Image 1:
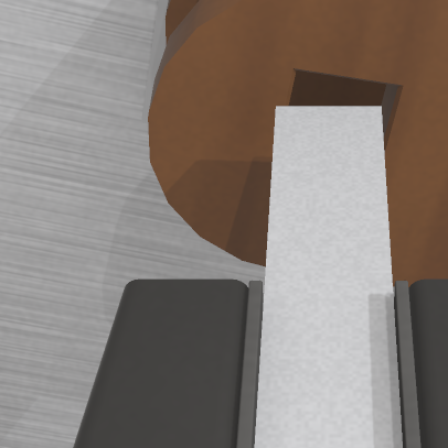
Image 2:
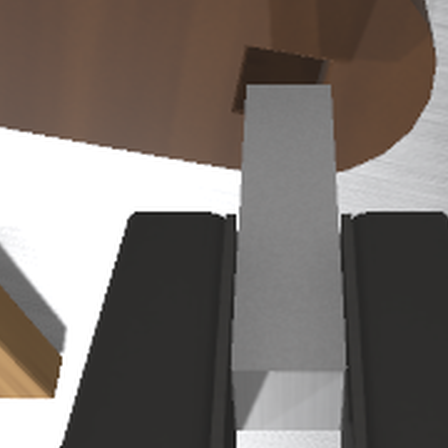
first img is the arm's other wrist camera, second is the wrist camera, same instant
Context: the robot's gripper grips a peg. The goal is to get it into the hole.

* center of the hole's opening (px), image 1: (337, 122)
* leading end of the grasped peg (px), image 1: (328, 146)
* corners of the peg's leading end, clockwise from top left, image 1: (275, 104), (381, 104), (378, 186), (278, 186)
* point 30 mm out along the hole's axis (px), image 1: (354, 382)
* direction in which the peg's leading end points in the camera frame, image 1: [0.00, -0.56, 0.83]
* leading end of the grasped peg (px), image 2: (288, 116)
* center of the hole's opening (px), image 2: (281, 87)
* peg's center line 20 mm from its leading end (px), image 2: (288, 256)
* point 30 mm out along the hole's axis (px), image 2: (268, 311)
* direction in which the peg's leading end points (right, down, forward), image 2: [0.00, -0.56, 0.83]
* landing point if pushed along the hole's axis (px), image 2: (289, 90)
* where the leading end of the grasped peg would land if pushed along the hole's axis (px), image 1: (327, 118)
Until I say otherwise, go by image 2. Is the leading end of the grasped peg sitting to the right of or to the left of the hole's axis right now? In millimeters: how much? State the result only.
right, 0.9 mm
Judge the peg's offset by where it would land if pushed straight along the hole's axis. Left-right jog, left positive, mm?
0.9 mm
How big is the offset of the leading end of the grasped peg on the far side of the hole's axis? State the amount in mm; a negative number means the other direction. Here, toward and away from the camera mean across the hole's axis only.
0.4
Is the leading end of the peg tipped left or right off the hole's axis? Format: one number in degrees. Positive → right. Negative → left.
-2
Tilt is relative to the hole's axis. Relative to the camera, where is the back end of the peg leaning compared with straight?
Toward the camera
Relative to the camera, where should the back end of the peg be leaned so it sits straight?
Away from the camera
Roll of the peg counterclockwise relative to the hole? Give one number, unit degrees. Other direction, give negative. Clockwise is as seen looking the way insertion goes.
11
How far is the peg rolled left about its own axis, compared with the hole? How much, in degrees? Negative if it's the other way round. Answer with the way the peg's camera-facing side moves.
11
